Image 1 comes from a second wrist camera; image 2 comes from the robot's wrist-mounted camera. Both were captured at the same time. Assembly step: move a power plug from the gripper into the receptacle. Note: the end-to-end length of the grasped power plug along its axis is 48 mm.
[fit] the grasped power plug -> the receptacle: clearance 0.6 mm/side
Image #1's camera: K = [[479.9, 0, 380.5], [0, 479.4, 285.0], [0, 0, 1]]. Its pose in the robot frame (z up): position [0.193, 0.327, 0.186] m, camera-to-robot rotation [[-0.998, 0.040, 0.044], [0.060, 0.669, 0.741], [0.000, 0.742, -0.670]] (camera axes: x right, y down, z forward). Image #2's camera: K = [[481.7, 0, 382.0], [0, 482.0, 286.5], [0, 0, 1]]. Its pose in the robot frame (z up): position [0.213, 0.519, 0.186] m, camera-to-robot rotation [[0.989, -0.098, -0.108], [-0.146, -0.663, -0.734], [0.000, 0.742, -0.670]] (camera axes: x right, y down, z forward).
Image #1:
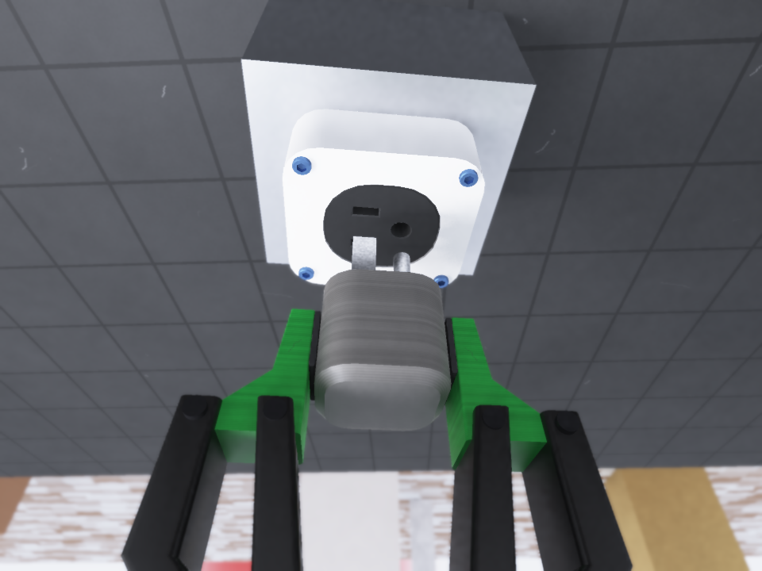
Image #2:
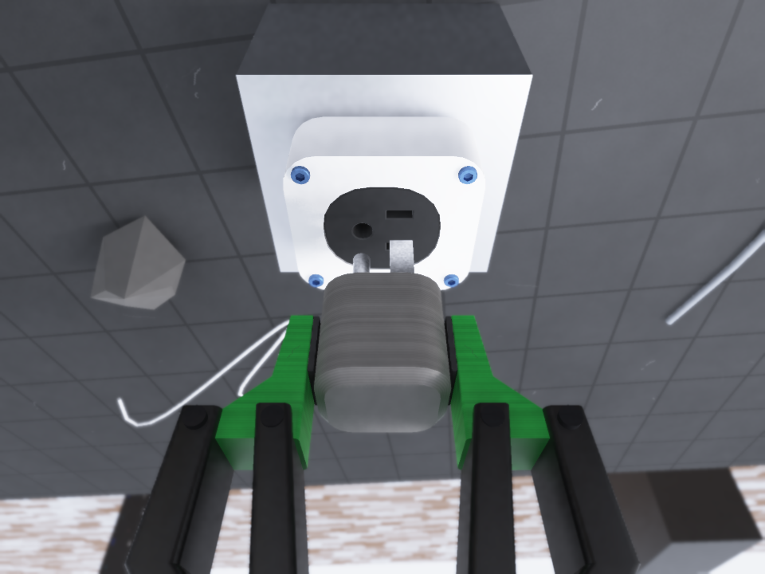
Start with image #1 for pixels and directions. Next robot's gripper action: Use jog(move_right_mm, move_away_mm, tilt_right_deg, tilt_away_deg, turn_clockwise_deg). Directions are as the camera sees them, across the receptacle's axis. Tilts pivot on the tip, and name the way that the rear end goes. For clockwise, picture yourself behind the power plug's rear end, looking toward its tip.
jog(0.1, 0.0, 0, 0, 0)
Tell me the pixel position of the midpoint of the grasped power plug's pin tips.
x=381, y=255
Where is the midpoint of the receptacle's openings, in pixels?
x=381, y=229
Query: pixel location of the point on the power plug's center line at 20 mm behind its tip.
x=381, y=309
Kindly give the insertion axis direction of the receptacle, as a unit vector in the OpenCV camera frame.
[0.00, -0.74, 0.67]
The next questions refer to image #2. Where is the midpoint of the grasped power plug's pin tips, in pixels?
x=382, y=257
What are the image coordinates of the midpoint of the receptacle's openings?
x=382, y=231
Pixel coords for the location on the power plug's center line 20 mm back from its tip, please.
x=382, y=312
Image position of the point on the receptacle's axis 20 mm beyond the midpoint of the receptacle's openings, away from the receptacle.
x=382, y=280
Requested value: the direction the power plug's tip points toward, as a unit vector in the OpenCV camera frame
[0.00, -0.74, 0.67]
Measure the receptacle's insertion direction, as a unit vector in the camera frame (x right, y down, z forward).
[0.00, -0.74, 0.67]
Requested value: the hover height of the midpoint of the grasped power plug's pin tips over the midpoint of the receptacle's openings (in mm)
11
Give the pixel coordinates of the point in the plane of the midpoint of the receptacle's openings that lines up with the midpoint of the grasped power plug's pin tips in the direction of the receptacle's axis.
x=382, y=231
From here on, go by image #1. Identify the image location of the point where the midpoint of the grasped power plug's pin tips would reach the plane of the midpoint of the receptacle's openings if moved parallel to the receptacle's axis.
x=381, y=229
